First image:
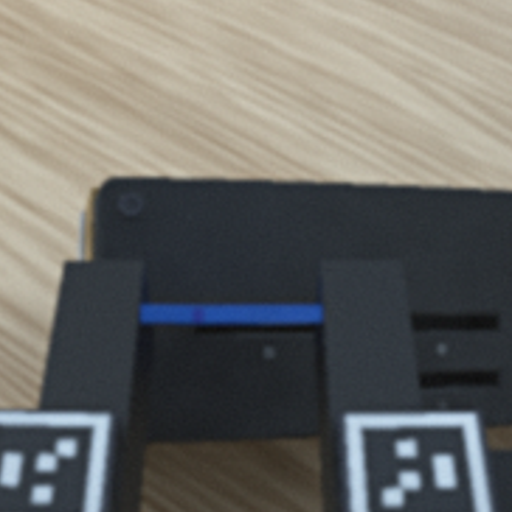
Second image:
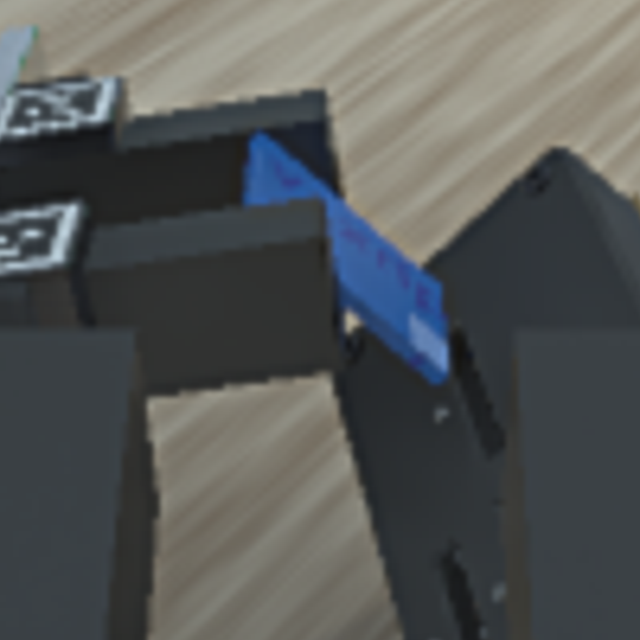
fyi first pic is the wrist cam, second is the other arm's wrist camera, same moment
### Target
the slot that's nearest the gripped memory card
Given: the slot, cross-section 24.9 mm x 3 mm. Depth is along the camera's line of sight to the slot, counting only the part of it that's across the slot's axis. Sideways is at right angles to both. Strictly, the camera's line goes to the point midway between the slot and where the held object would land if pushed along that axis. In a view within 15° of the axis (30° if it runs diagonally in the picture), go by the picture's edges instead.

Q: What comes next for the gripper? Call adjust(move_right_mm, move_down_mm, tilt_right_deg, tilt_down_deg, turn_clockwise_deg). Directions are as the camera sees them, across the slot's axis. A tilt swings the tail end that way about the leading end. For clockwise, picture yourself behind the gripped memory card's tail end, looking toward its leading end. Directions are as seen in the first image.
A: adjust(6.7, 1.1, 13, -1, -1)
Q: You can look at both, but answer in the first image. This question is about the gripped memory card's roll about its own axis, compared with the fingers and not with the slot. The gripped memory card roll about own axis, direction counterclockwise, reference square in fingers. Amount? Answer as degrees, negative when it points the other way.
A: 0
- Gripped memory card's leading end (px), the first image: (236, 317)
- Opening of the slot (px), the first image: (268, 324)
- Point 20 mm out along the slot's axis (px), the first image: (300, 321)
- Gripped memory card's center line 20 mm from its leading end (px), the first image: (233, 316)
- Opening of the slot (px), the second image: (469, 390)
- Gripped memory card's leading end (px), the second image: (439, 334)
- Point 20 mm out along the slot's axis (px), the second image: (358, 309)
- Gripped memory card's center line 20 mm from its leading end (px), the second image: (323, 235)
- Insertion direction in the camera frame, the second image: [0.69, 0.48, 0.54]
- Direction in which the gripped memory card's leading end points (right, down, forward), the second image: [0.72, 0.60, 0.34]
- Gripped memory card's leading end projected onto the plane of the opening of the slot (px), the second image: (464, 352)
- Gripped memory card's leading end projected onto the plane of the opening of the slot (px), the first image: (230, 318)
